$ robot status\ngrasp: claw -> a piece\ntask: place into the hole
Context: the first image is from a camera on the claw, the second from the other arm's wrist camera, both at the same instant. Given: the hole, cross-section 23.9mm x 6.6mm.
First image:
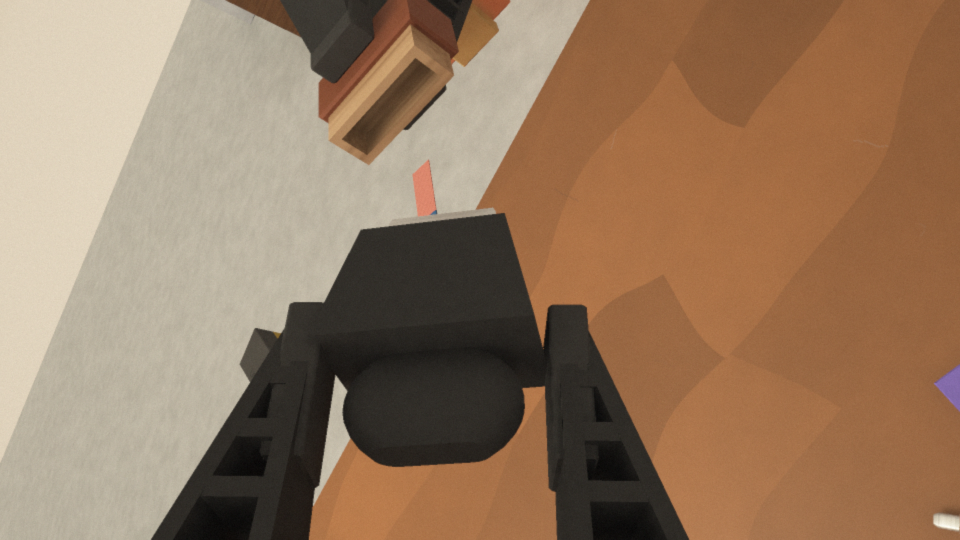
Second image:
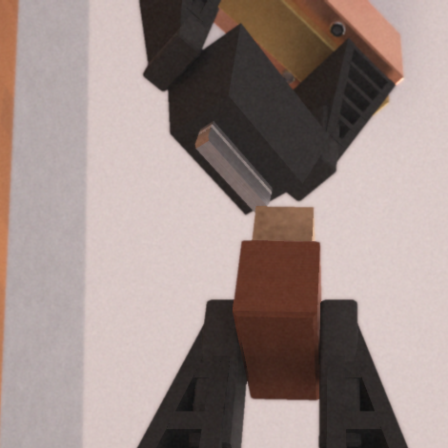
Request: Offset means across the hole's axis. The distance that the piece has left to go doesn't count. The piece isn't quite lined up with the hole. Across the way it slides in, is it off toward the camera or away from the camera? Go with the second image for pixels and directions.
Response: away

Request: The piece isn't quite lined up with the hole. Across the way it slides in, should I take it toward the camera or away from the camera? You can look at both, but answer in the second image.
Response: toward

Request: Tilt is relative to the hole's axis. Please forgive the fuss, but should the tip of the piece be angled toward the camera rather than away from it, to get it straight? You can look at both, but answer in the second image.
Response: No

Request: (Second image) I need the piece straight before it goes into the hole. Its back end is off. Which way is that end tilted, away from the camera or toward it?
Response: Away from the camera.

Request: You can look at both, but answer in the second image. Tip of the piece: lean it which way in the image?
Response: Right

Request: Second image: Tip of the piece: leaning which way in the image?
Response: Left

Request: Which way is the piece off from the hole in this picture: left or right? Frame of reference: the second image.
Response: left

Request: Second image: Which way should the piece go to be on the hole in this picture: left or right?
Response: right
